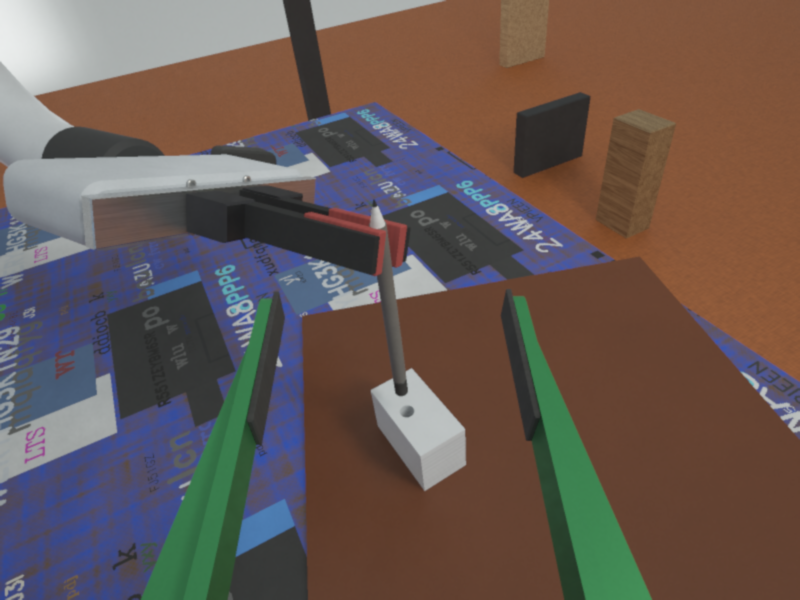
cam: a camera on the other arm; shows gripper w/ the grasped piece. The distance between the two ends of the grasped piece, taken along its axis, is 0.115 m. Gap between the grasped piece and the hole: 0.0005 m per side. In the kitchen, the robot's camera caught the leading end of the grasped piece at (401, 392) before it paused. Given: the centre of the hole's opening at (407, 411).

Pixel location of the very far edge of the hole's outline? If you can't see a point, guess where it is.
(406, 405)
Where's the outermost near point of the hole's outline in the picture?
(407, 417)
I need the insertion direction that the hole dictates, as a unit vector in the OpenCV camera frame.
[0.09, 0.75, 0.65]
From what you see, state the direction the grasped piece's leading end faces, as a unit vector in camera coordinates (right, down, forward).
[0.09, 0.75, 0.65]
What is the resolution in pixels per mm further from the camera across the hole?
1.5
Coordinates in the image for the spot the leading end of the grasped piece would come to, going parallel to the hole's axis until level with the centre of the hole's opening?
(404, 409)
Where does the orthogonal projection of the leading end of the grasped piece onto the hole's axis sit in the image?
(404, 394)
